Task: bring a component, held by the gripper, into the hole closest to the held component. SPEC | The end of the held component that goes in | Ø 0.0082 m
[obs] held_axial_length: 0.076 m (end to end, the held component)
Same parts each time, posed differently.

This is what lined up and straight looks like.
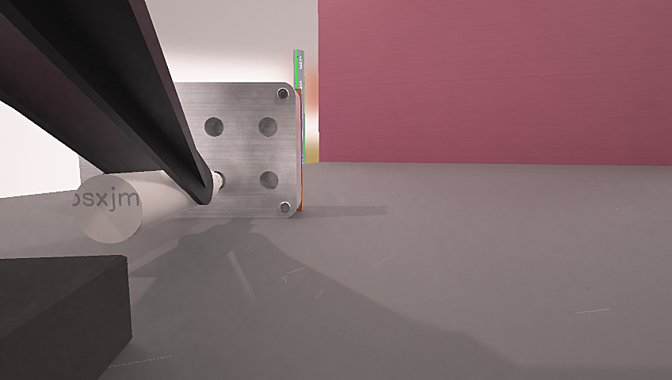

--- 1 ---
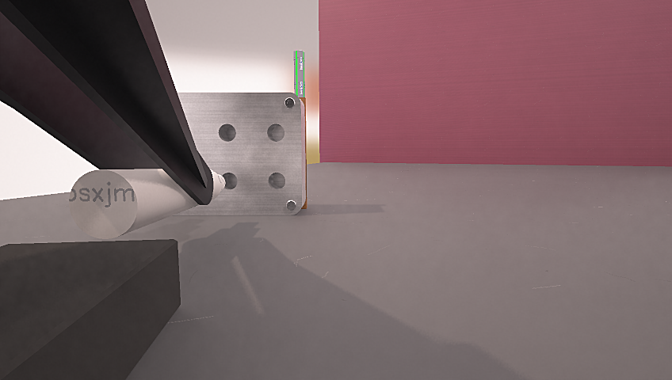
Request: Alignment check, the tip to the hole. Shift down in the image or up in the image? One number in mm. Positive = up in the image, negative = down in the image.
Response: -0.9
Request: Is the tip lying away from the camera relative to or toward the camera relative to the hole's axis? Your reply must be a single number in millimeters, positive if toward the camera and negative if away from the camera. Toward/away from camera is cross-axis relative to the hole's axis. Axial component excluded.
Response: 1.1
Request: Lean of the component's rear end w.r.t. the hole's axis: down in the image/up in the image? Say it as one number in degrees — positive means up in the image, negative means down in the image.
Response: 1.9
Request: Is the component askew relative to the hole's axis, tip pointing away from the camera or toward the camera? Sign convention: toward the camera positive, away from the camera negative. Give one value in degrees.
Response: 1.4

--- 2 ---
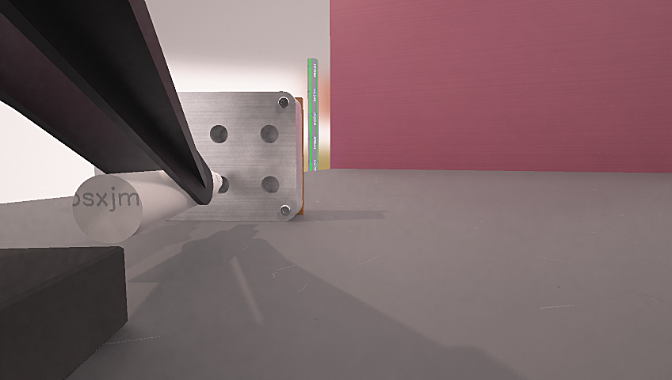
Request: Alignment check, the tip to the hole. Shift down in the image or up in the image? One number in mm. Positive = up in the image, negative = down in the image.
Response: -2.3
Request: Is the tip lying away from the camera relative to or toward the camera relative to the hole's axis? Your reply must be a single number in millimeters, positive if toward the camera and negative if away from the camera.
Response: 2.0
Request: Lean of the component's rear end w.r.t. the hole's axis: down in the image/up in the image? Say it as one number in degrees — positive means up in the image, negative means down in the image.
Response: -1.6
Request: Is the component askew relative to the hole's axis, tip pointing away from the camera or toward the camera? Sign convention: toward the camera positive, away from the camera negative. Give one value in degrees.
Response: -2.0

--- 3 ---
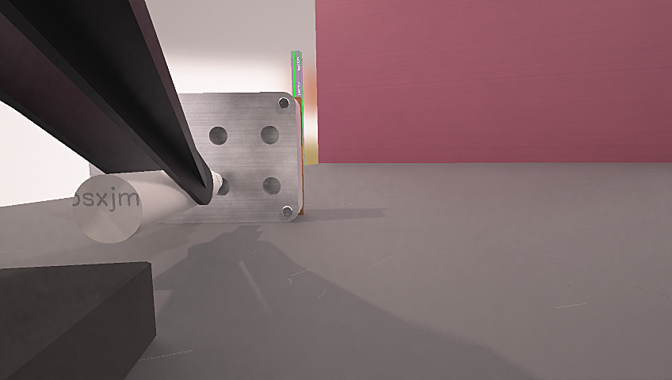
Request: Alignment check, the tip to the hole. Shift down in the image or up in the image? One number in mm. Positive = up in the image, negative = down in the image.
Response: -3.6
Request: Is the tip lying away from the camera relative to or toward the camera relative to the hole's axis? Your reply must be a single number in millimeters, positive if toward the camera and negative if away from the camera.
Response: 1.3
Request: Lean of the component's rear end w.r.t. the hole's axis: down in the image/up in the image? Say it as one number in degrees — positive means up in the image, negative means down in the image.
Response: 0.1
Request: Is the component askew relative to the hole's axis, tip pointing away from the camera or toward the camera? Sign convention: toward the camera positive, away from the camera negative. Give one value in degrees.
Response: 0.1

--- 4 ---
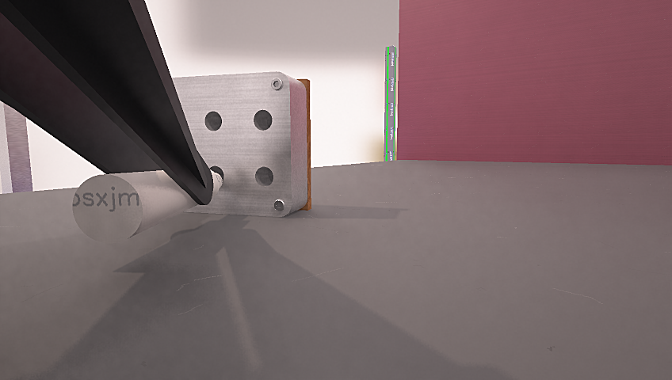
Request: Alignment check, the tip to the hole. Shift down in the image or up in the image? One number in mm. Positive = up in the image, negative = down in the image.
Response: 2.5
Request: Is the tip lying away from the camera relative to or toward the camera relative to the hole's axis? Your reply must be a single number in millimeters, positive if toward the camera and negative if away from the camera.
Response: -0.5
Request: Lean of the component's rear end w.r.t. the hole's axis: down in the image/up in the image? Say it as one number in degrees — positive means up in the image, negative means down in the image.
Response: -1.9
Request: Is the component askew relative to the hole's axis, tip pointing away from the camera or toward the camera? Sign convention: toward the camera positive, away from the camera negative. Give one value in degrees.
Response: -15.0

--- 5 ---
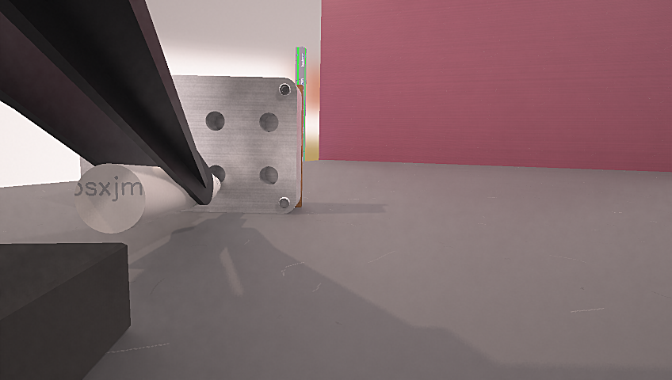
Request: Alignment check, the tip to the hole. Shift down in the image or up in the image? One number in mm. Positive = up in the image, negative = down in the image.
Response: 4.1
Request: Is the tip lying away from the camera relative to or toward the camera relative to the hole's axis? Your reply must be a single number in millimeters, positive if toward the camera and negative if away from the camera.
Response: -1.9
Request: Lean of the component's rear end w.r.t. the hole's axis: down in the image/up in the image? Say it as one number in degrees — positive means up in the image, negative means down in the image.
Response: 3.1
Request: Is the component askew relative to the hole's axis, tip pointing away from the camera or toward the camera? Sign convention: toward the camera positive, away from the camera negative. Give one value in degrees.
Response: -2.1

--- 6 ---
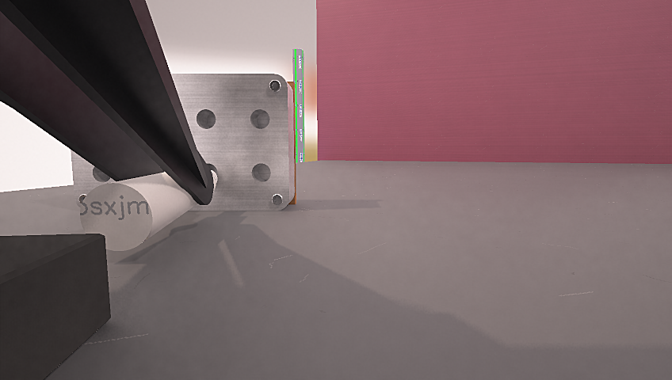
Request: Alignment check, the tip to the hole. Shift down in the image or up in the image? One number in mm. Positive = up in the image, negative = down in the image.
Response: 2.5
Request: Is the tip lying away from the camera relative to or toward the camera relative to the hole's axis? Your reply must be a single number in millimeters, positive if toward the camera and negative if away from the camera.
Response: 0.8
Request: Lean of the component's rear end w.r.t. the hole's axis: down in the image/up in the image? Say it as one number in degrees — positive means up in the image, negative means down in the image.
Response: -3.3
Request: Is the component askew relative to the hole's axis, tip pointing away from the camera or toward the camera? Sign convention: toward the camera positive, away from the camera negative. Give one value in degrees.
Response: -2.7

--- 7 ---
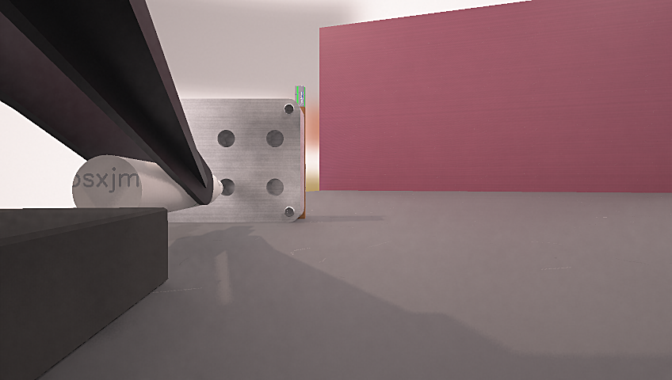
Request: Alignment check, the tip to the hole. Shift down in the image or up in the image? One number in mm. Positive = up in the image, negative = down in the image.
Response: 0.0
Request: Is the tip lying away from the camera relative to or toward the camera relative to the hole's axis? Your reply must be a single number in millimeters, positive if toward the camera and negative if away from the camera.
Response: 0.1
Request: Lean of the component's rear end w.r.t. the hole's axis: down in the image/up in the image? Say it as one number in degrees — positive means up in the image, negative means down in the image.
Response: 0.6
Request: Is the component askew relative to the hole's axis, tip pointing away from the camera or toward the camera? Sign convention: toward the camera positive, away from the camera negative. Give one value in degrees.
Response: 0.1
